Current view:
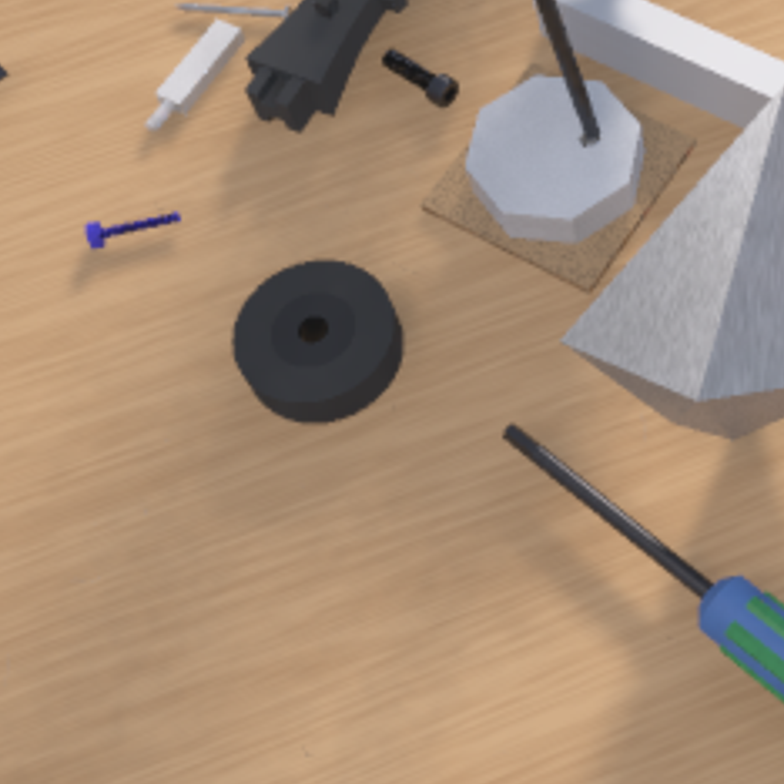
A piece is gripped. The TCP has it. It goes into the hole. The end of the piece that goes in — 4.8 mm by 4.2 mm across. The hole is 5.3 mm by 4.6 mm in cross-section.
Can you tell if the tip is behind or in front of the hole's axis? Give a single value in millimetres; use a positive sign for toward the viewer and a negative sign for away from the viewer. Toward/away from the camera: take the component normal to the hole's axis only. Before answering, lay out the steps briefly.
Tip at [592, 134], hole at [589, 138]
Gap along the axis ≈ 0.4 mm
Pushed straight in, it lands at [593, 135]
Its miss has a component of 2.5 px away from the viewer
Scale that way ≈ 3.01 px/mm
Offset = 2.5 / 3.01 = 0.8 mm
Final answer: -0.8

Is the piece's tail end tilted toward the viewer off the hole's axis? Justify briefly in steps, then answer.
If it were straight, the piece would be seen about 35° from end-on
It's seen about 40° from end-on
Its tail end leans 40 - 35 = 5° away from the viewer, so its tip points toward the viewer
Final answer: no

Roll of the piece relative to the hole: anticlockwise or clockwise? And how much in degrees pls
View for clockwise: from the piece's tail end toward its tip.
Hard to tell from this view: probably between 37° clockwise and 17° anticlockwise. A closer look or another angle would help.
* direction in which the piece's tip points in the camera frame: [0.12, 0.56, 0.82]
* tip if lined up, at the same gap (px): [589, 137]
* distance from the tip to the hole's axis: 1.4 mm
